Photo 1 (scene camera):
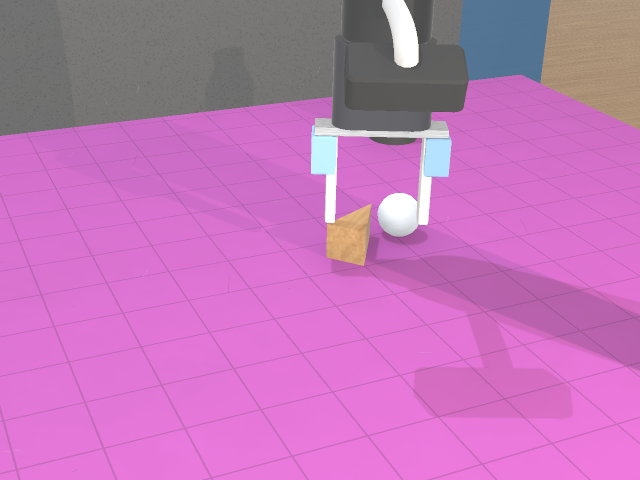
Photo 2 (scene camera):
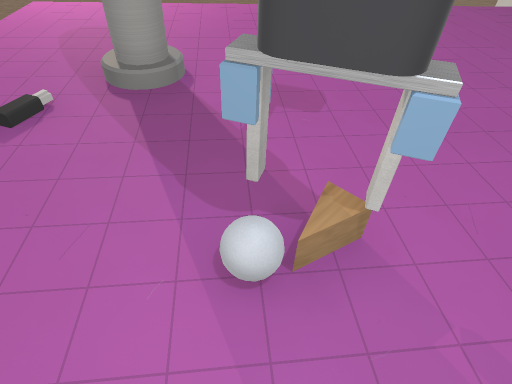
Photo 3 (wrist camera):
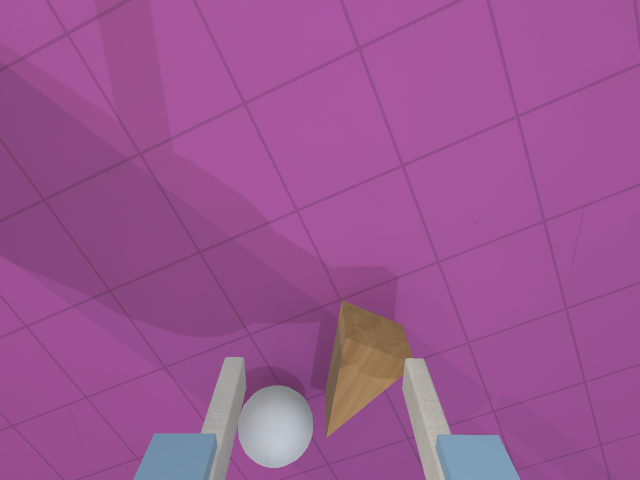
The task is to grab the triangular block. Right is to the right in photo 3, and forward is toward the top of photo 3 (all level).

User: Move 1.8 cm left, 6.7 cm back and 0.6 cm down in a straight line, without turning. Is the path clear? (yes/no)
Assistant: yes
